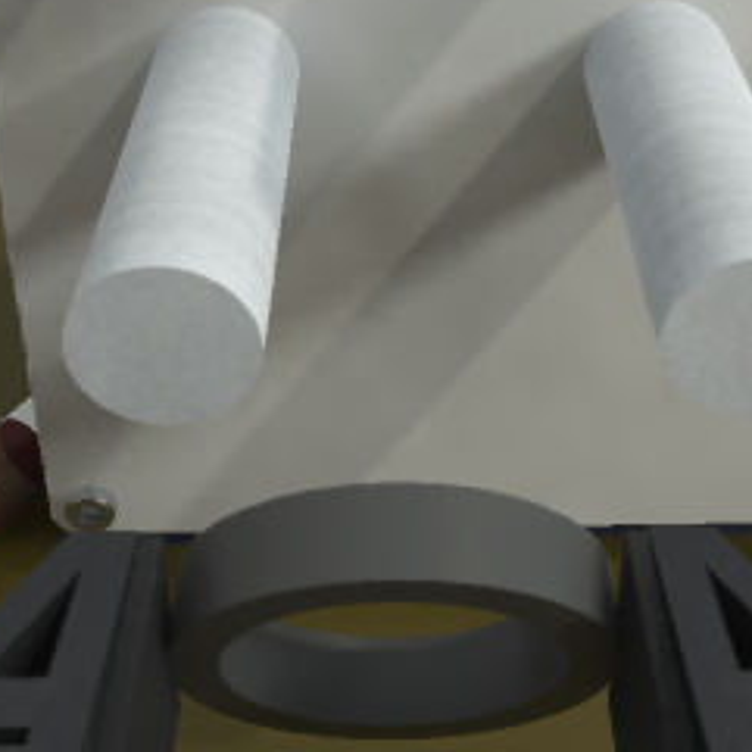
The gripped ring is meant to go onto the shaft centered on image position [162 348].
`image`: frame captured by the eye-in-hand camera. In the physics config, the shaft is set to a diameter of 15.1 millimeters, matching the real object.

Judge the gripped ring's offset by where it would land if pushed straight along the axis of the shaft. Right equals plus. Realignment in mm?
-18 mm

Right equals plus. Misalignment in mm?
18 mm

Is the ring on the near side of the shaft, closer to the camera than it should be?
No

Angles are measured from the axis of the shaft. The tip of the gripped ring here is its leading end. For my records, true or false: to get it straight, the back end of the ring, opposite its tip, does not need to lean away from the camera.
True

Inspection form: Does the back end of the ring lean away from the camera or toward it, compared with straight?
The back end leans 20° away from the camera.

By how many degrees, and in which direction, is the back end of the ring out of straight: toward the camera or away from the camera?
20°, away from the camera

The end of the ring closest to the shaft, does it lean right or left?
It leans left.

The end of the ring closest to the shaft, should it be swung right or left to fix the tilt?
It should be swung right.

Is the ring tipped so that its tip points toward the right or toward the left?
Its tip points toward the left.
